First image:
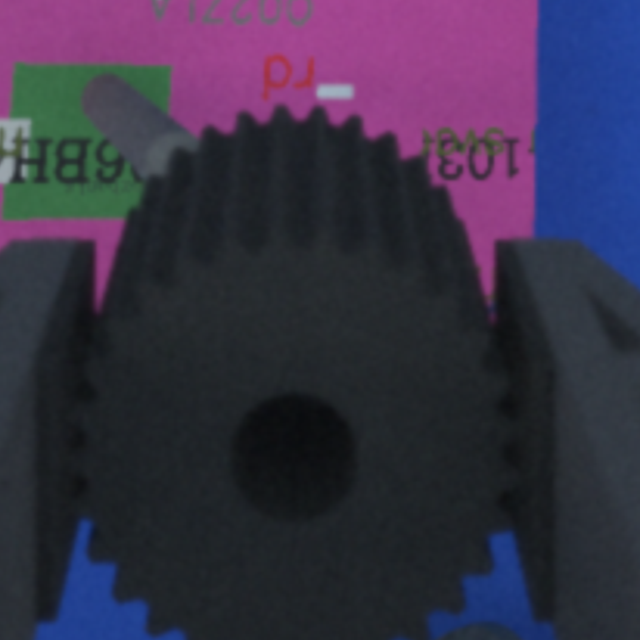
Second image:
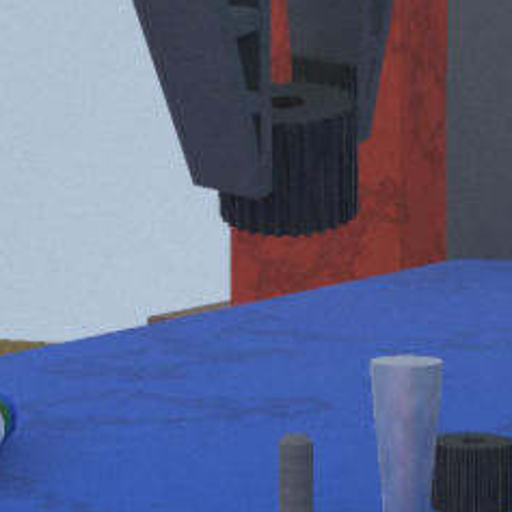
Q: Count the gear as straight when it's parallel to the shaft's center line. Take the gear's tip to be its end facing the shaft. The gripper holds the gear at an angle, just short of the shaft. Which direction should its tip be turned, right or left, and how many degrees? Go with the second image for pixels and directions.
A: Left, 2 degrees

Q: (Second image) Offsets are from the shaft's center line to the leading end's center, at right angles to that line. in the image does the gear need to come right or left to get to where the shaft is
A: right

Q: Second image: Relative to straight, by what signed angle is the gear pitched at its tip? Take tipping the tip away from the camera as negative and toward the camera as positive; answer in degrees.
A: -20°

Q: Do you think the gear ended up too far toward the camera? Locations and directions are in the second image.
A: Yes

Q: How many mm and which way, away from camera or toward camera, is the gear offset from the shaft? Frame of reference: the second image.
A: 1 mm toward the camera.
